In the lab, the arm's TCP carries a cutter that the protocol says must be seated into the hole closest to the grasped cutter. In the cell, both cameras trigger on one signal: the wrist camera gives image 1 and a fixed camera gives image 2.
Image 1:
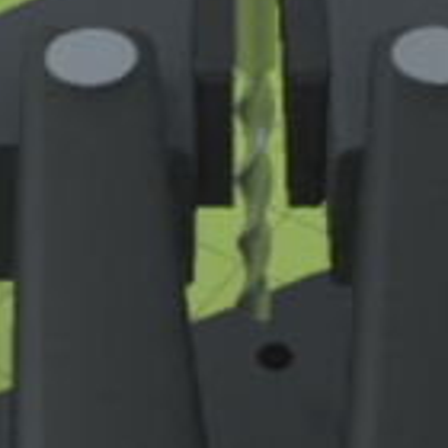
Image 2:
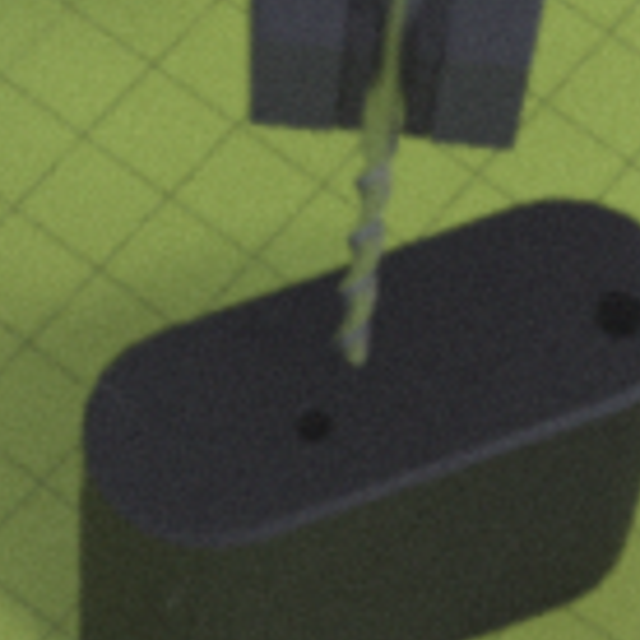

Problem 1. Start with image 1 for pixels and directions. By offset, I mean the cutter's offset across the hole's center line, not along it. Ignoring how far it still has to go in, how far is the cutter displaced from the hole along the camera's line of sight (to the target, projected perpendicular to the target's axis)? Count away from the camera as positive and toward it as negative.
-2.0 mm

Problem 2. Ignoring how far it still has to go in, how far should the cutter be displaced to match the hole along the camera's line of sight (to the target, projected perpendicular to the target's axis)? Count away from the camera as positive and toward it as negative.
+2.0 mm

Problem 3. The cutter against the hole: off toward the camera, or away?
toward the camera

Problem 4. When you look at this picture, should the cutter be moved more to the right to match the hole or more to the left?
right

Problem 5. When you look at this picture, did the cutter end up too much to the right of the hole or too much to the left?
left

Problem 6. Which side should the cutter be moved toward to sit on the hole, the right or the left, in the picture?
right
